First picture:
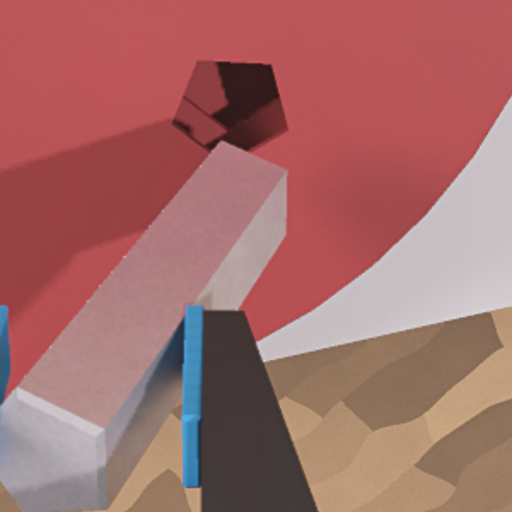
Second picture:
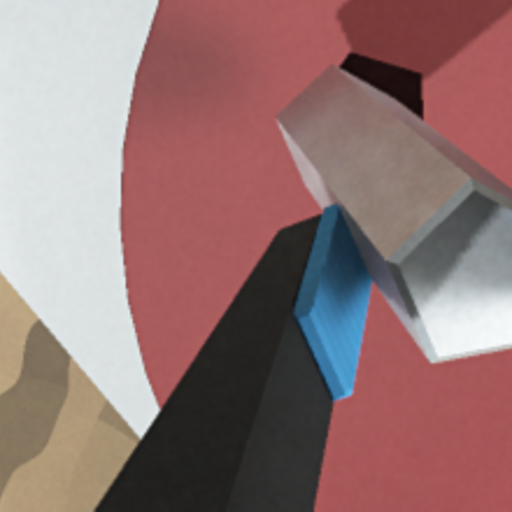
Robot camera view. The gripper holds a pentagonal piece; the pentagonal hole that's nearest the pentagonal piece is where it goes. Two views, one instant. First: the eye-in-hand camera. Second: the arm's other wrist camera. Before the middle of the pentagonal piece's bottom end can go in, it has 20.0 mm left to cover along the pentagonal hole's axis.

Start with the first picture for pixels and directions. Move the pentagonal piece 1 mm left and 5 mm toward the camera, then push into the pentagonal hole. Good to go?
Not yet. Tilt the pentagonal piece's tail end 19° right, pivoting on its tip. Roll it 15° counterclockwise, as seen from its tail end. Then make that move, and guide it straight in.
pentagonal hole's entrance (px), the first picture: [231, 109]
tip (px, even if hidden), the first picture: [240, 193]
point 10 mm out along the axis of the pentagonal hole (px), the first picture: [231, 134]
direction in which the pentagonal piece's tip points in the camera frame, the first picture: [0.32, -0.42, 0.85]
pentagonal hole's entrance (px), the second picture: [371, 110]
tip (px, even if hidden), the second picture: [336, 126]
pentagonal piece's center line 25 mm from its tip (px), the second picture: [375, 166]
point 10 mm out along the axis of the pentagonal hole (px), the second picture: [365, 132]
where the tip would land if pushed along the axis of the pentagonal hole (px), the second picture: [350, 82]
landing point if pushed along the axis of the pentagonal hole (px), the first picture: [238, 140]
